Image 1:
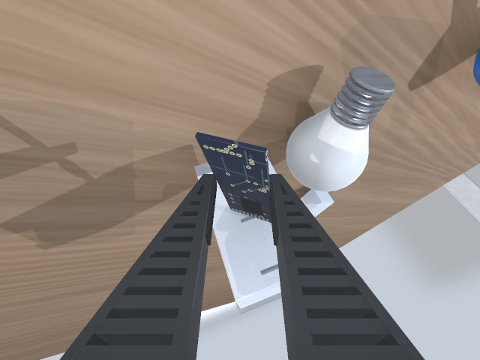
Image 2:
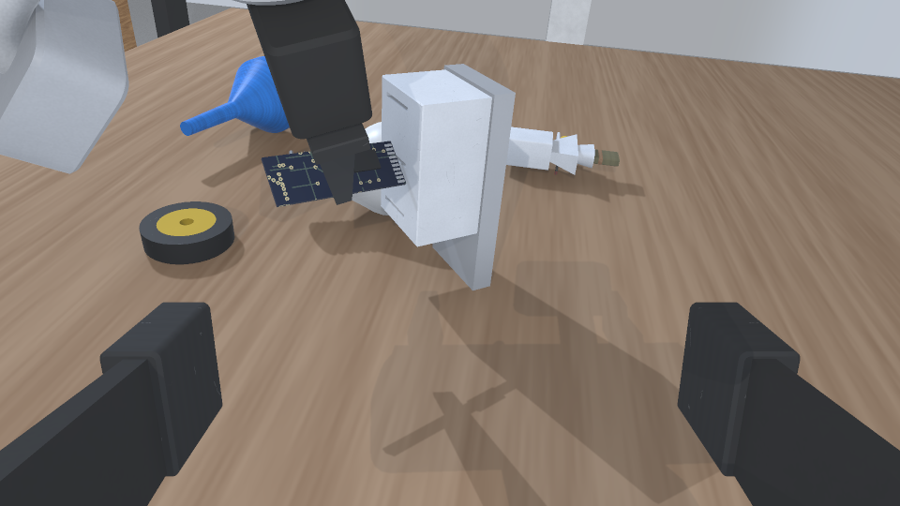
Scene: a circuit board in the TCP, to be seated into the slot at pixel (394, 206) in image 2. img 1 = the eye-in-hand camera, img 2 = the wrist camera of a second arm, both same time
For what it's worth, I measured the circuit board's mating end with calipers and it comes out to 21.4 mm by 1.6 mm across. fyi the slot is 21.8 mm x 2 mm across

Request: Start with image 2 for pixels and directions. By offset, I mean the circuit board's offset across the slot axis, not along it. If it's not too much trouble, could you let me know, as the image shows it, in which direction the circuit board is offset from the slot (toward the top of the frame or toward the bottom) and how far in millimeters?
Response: Toward the top of the frame, 20 mm

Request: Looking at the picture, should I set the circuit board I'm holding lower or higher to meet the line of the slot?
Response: lower

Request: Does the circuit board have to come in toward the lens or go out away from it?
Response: out

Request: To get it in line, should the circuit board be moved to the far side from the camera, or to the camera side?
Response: To the far side from the camera, 17 mm.

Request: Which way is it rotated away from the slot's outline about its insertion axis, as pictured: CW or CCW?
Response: CW

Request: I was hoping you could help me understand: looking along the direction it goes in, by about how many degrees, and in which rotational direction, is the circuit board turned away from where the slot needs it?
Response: 41° clockwise

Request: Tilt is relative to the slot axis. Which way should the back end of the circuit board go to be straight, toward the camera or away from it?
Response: Away from the camera, by 6°.

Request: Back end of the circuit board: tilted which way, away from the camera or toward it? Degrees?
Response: Toward the camera, 6°

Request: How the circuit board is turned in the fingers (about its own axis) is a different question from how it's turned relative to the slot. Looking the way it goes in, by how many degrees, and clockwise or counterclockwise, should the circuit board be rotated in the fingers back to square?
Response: It should be rotated 21° counterclockwise back to square.

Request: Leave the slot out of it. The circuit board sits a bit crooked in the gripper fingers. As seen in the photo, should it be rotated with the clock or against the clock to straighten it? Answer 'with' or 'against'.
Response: against
